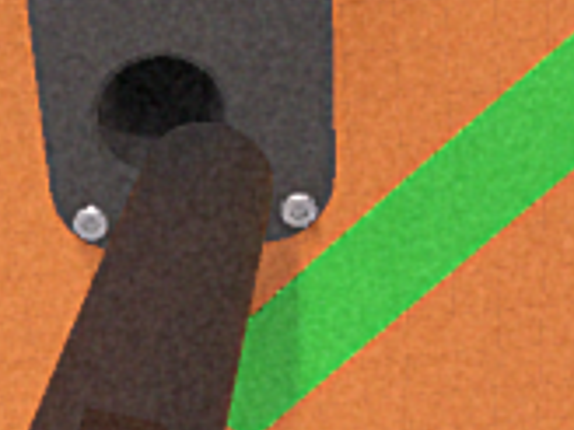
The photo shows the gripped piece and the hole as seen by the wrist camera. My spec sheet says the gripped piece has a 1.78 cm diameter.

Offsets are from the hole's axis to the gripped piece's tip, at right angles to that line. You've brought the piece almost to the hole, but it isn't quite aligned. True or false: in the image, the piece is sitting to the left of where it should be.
False
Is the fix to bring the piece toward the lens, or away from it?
Toward the lens, 5 mm.
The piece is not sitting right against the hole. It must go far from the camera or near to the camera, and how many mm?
Near to the camera, by 5 mm.
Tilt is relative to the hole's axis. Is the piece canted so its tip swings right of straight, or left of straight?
Right
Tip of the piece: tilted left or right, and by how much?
Right by 9°
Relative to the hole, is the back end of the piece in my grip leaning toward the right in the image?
No
